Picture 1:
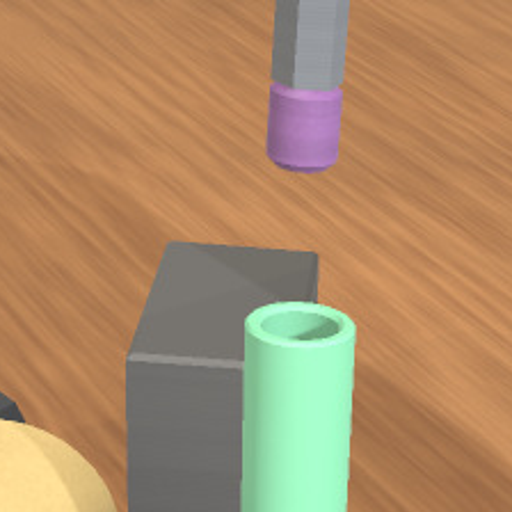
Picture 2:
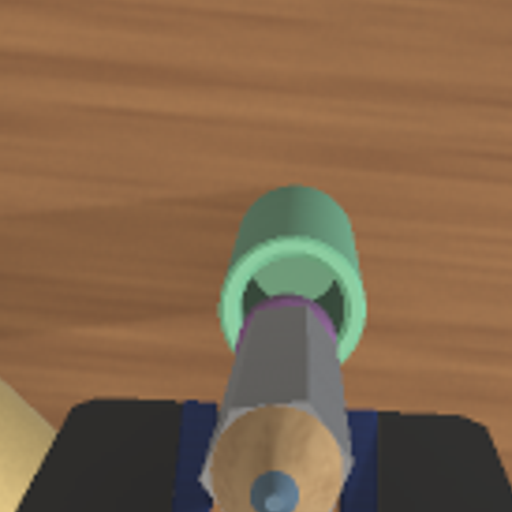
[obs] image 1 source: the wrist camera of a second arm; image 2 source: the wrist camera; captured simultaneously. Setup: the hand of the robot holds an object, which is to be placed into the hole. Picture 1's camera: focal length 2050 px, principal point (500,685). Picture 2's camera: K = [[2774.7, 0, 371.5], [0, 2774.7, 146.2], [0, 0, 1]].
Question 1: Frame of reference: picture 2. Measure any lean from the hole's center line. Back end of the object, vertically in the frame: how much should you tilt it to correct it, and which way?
3°, down
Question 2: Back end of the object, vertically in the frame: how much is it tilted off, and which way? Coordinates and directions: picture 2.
3°, up
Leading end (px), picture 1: (301,164)
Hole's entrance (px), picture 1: (300,322)
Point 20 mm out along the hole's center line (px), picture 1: (306,154)
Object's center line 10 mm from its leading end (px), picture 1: (307,74)
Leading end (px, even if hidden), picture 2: (287,341)
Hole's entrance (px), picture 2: (292,309)
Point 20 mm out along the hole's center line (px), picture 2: (291,338)
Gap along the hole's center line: 18.8 mm
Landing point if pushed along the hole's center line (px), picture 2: (288,314)
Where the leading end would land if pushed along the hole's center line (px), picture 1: (295,321)
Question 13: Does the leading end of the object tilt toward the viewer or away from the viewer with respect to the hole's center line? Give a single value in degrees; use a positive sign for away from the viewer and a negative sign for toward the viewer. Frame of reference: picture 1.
-1
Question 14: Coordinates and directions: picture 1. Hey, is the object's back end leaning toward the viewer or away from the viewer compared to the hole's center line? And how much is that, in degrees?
1° away
